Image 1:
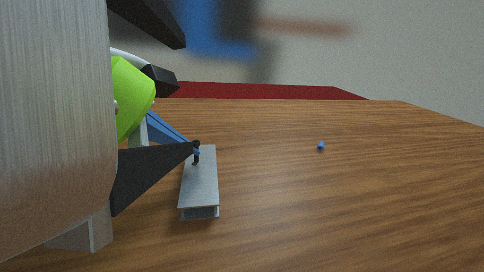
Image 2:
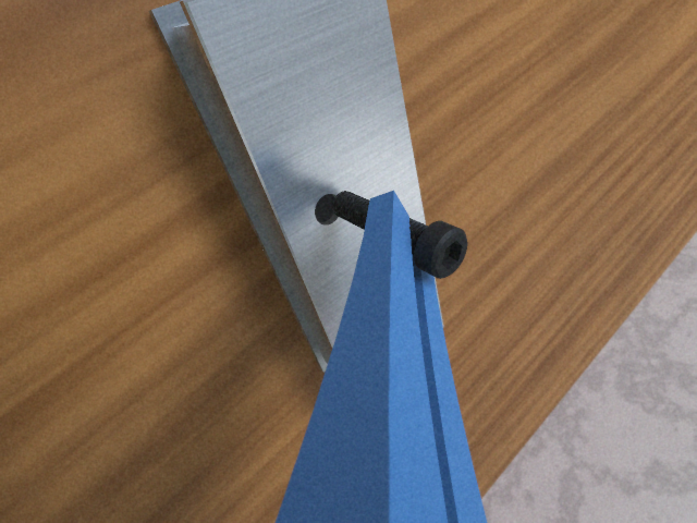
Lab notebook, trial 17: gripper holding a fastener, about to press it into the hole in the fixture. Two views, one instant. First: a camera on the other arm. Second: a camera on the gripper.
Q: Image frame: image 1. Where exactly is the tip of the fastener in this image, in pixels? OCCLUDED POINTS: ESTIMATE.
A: [196, 161]
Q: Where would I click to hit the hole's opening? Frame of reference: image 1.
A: [194, 163]
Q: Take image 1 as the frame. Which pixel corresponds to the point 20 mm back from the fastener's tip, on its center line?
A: [196, 148]
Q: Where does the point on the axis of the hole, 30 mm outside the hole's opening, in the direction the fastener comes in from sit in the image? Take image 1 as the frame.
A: [193, 143]
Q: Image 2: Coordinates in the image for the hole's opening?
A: [328, 209]
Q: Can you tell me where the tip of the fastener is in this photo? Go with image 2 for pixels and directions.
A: [342, 203]
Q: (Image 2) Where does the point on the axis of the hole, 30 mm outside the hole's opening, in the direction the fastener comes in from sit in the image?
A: [427, 255]
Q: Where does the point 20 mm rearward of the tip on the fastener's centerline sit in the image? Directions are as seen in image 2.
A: [408, 234]
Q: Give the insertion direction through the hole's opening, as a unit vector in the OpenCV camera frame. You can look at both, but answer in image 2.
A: [-0.61, -0.36, 0.71]
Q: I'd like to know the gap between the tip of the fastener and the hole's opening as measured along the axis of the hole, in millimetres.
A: 3
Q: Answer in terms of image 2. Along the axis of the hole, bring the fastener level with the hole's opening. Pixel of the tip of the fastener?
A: [335, 200]
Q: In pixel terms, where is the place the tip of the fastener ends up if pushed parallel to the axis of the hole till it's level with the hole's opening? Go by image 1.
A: [196, 163]
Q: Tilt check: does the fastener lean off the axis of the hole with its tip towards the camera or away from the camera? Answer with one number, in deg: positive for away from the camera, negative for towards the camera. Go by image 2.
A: -3
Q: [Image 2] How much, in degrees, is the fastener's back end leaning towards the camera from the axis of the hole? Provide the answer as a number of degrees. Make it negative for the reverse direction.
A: -3
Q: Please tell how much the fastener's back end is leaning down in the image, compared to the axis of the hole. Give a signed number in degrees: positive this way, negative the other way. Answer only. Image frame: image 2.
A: +1
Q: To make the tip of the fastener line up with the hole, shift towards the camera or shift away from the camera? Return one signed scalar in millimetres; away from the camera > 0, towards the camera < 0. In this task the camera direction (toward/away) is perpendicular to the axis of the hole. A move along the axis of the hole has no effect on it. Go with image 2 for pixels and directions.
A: -1
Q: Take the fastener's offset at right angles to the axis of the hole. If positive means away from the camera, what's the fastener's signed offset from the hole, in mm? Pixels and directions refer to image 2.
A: +1 mm
